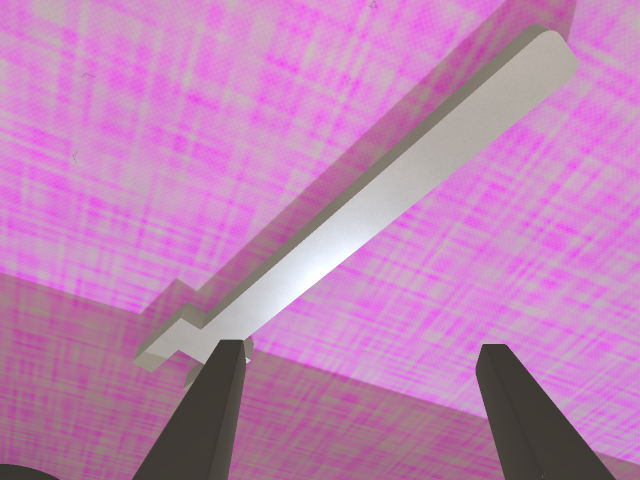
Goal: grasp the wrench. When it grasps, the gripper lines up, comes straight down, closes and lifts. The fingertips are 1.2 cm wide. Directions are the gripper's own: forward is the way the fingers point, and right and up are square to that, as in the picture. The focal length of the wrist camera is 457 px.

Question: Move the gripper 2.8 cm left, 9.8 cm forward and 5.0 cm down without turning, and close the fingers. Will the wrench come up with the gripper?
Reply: No.

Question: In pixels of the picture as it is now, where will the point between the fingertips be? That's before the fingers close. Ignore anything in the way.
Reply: (288, 270)

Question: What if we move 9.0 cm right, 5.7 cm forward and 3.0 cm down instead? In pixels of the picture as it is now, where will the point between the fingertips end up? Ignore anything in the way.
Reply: (572, 298)

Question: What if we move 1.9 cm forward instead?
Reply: (357, 306)
